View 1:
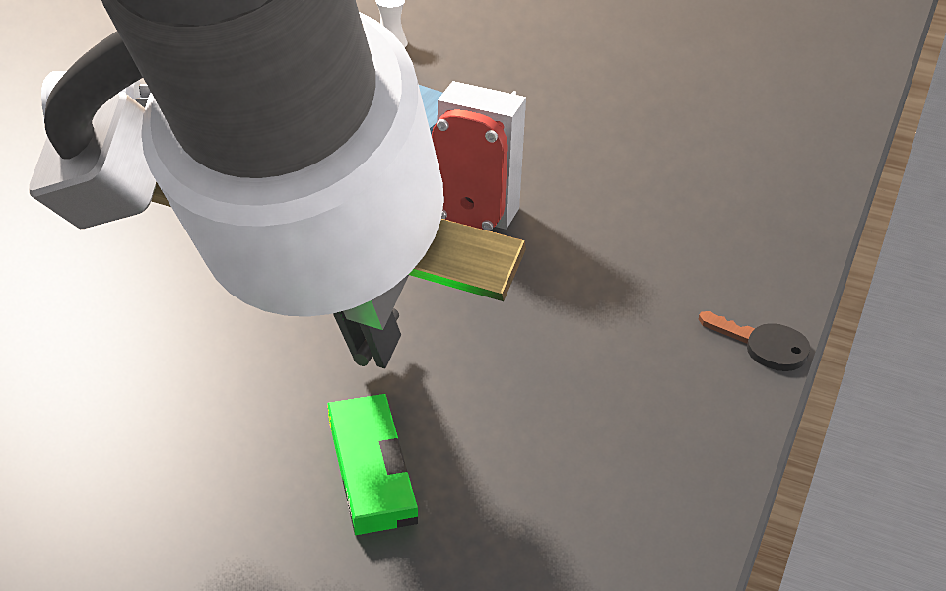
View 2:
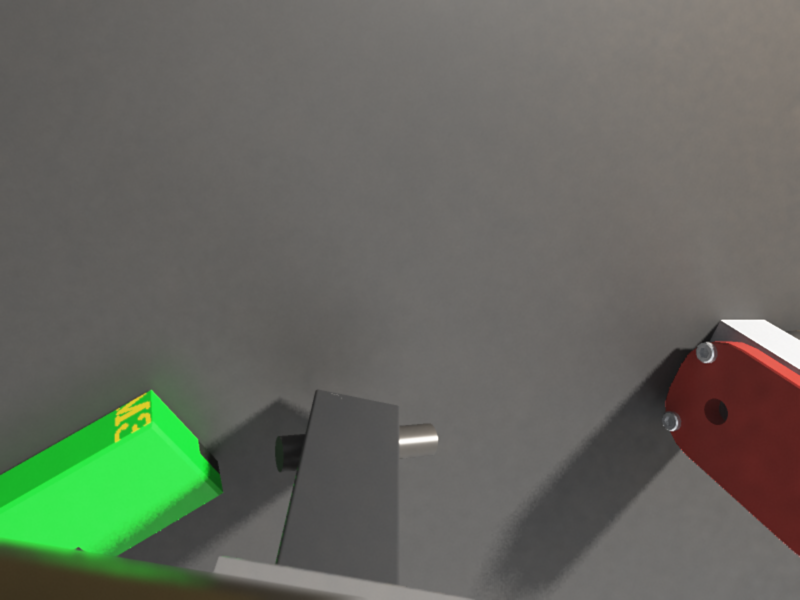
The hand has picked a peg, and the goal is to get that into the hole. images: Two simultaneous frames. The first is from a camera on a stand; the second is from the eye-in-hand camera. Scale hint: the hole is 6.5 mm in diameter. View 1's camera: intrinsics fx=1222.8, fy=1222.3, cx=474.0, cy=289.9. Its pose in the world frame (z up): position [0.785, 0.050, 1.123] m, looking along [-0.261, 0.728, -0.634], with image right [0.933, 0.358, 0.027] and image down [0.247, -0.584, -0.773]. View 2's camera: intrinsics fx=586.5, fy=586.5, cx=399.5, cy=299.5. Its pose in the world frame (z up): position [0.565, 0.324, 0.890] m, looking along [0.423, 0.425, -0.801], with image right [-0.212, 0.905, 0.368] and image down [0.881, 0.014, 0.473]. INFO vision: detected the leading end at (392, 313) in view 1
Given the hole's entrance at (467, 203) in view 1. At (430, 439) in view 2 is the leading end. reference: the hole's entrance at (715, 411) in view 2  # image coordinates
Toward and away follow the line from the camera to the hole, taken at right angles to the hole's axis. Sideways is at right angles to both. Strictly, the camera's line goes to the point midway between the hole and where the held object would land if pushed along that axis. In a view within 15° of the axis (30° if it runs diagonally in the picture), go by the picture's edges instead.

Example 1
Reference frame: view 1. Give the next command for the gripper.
It's lined up and straight, so slide it straight in.
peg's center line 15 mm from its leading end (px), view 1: (376, 337)
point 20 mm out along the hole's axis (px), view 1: (450, 228)
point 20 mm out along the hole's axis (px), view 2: (657, 417)
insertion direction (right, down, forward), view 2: [0.91, 0.01, 0.42]
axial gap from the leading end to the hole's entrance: 0.080 m
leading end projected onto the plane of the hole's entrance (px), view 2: (715, 411)
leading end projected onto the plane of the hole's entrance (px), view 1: (467, 203)
